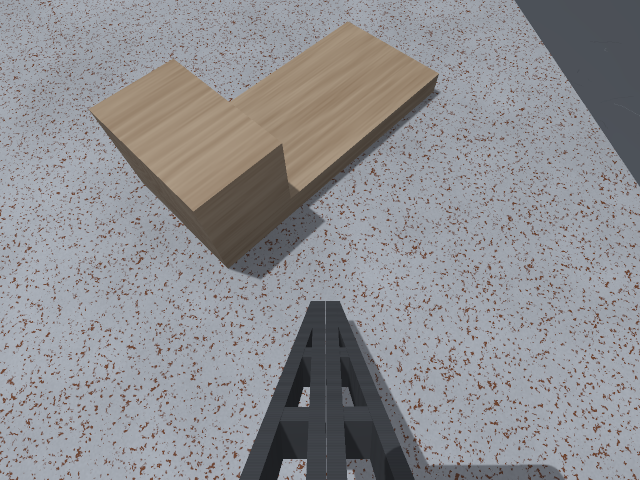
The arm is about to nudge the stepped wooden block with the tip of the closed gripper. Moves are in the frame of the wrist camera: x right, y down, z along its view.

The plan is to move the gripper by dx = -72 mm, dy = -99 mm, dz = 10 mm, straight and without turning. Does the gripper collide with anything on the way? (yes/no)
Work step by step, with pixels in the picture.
Path of the gripper's tip: [325, 312] to [111, 15]
Height above the table: 13 mm to 50 mm
After 37 mm, a finger hits the stepped wooden block at [241, 205].
Answer: yes
